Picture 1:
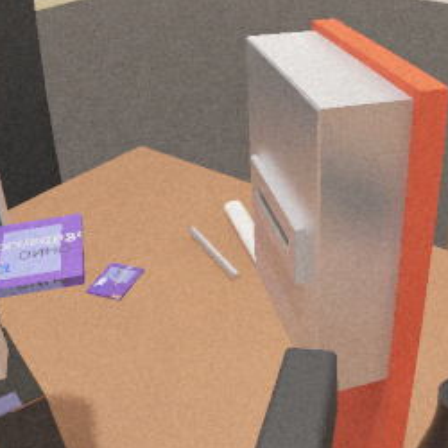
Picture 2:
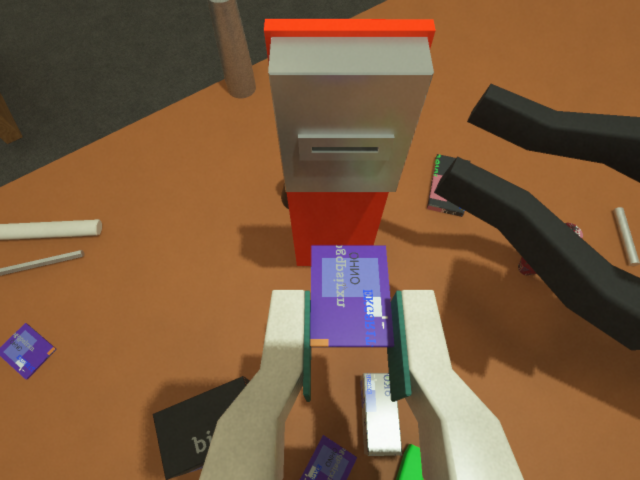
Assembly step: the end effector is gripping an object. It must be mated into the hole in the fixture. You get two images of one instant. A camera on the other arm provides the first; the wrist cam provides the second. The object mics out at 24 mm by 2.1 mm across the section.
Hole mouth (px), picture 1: [270, 215]
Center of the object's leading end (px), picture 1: [83, 246]
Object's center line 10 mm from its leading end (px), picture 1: [36, 253]
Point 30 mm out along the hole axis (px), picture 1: [130, 238]
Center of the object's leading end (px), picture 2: [348, 246]
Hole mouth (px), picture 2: [345, 149]
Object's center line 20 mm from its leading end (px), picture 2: [350, 306]
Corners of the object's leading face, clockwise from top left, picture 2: [311, 245], [385, 245], [384, 248], [311, 248]
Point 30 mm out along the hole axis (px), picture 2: [347, 219]
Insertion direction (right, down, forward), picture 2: [0.00, -0.89, 0.45]
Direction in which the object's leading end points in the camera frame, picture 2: [0.00, -0.90, 0.45]
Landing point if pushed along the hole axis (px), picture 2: [345, 149]
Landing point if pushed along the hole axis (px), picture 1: [270, 215]
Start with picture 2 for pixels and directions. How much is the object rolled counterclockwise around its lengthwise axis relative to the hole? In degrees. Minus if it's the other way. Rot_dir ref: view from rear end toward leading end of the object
0
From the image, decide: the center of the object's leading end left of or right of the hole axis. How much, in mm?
0 mm
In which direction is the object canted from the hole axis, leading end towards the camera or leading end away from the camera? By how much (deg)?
0°
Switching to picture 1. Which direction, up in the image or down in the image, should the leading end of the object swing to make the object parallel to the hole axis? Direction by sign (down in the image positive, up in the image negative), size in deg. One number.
0
